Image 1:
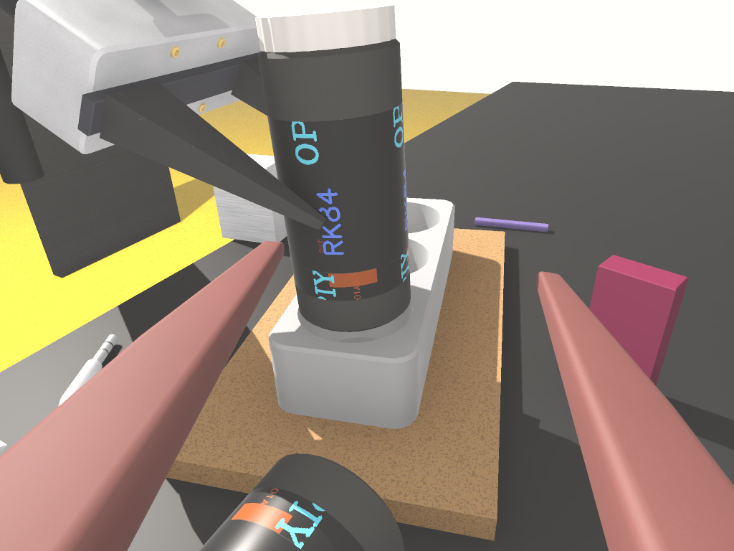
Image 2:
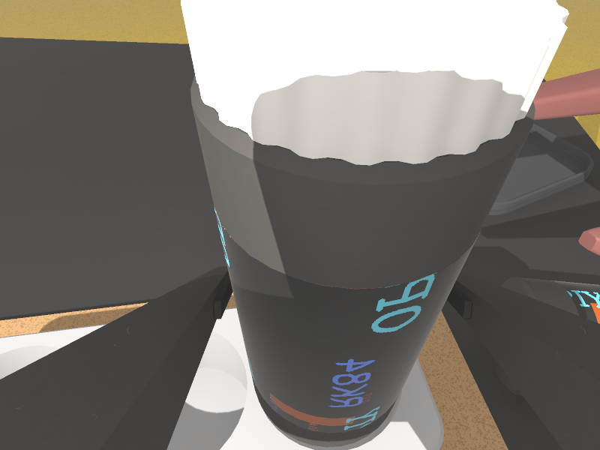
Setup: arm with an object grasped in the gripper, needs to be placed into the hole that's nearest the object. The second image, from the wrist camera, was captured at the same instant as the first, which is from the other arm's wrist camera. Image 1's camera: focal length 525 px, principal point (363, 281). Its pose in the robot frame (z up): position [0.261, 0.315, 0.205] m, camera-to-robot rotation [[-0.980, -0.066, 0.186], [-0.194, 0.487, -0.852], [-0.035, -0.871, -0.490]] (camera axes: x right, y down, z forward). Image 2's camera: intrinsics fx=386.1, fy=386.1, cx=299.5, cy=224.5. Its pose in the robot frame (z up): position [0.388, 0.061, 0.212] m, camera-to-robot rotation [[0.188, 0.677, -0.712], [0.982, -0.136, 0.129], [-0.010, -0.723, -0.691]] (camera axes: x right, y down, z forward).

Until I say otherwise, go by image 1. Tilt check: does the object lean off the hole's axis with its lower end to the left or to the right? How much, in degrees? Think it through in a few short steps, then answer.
Lower end at (354, 302)
50 mm back along its center line: (345, 214)
If it were straight, that would be at (350, 214)
The difference has a component of 4.7 px to the left
At about 2.06 px/mm, that's 4.7 / 2.06 = 2.3 mm
Its upper end leans asin(2.3 / 50) = 3° that way, so its lower end points to the right
Answer: Right, 3°

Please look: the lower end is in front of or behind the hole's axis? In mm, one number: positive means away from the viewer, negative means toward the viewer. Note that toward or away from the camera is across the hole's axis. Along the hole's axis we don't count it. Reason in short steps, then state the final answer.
Image 1: lower end at (354, 302), hole at (355, 308)
Image 2: lower end at (325, 368), hole at (327, 370)
Let g be the gap along the axis, d the offset away from image 1's camera, and s the offset to the right in image 1
s ≈ 0.1 mm
In image 1 it looks 3.4 mm out along the axis: 0.85 g + 0.53 d = 3.4
In image 2 it looks -1.2 mm across the axis (right is positive): -0.85 d - 0.53 s = -1.2
Solving: g = 3.2 mm, d = 1.3 mm
Answer: 1.3

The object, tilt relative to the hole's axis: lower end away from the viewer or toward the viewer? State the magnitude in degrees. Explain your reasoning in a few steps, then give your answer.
Lower end at (354, 302)
50 mm back along its center line: (345, 214)
If it were straight, that would be at (350, 214)
The difference has a component of 0.4 px away from the viewer
At about 0.78 px/mm, that's 0.4 / 0.78 = 0.5 mm
Its upper end leans asin(0.5 / 50) = 1° that way, so its lower end points toward the viewer
Answer: Toward, 1°
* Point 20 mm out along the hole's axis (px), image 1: (353, 275)
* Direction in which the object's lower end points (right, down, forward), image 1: [0.08, 0.87, 0.48]
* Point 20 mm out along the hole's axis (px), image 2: (329, 346)
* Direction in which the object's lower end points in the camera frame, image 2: [0.00, 0.69, 0.72]
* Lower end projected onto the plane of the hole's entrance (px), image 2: (324, 371)
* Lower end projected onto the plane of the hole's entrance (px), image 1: (355, 307)

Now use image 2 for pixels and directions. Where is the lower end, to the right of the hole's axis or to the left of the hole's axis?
Left

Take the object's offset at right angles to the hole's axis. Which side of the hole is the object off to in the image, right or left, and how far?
Left, 1.2 mm

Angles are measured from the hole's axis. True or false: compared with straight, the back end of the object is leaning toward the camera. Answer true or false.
true

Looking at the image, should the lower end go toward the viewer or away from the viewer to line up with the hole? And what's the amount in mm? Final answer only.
Away, 0.7 mm
